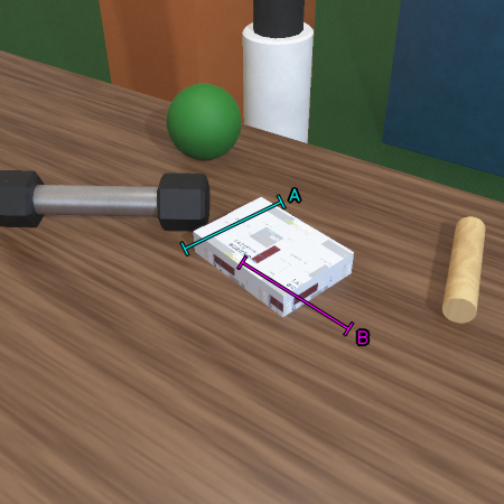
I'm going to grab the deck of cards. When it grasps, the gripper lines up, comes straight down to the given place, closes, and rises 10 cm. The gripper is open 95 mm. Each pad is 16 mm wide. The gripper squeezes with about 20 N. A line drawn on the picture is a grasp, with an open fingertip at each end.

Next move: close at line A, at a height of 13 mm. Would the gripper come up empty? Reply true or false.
false
